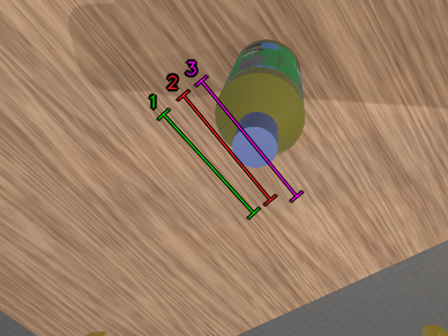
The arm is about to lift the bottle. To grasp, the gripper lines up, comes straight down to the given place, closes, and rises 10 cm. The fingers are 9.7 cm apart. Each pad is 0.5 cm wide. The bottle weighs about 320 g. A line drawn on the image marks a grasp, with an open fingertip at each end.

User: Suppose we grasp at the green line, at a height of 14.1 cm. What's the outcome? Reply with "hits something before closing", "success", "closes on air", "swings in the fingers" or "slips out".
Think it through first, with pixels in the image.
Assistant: Open fingertips: [163, 114] and [253, 213]
Way in: clear.
Between the pads: nothing. They close 2.7 cm to the side of it.
Answer: closes on air
